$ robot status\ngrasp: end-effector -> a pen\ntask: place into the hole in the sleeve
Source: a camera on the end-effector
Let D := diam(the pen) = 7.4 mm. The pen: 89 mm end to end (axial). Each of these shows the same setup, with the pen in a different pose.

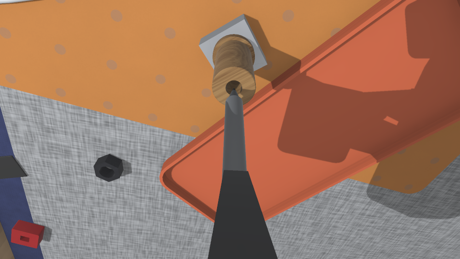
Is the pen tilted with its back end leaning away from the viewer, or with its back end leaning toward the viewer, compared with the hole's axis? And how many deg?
0°
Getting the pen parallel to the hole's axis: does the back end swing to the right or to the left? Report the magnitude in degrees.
0°
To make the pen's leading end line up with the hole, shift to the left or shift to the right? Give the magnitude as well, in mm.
0.0 mm
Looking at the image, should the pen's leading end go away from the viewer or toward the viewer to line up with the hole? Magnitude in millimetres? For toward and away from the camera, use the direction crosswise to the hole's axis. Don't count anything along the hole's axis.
0.0 mm
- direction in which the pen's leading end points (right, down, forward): [0.01, -0.57, 0.82]

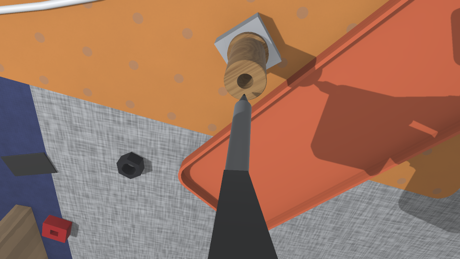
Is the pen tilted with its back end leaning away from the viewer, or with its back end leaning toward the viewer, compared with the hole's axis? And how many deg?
toward, 1°
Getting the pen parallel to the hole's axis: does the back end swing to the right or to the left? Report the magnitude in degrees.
0°
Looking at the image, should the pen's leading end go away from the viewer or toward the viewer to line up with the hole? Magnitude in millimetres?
toward, 4.3 mm
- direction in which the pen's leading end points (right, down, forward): [0.08, -0.53, 0.84]

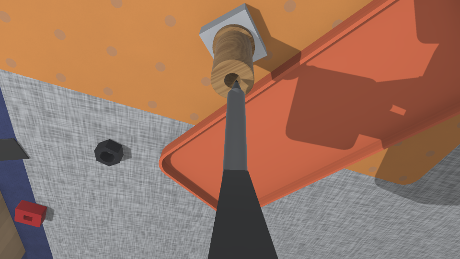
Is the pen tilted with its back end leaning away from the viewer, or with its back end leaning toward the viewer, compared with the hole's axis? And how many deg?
0°
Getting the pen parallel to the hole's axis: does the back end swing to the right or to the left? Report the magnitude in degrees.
0°
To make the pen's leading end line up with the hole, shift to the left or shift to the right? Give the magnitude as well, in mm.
left, 1.9 mm
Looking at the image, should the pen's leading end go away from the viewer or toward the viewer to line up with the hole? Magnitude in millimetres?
away, 2.0 mm
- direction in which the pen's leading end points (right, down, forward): [0.02, -0.62, 0.79]

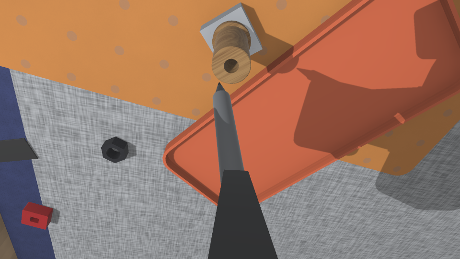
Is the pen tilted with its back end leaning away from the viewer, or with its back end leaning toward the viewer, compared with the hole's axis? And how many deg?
away, 2°
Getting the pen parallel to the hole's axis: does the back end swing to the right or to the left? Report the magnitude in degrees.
left, 6°
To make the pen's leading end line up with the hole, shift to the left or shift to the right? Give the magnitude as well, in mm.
right, 5.5 mm
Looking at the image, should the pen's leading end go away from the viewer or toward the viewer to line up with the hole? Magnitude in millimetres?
away, 0.3 mm
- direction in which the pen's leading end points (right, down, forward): [-0.10, -0.60, 0.79]

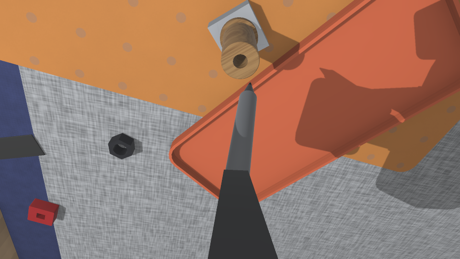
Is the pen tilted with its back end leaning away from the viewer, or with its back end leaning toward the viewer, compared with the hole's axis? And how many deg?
away, 2°
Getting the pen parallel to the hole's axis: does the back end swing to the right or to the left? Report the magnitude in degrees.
right, 7°
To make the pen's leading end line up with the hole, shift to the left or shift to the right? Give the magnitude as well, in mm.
left, 3.9 mm
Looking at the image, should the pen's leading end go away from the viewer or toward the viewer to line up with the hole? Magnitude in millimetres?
toward, 0.8 mm
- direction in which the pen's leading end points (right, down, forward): [0.12, -0.60, 0.79]
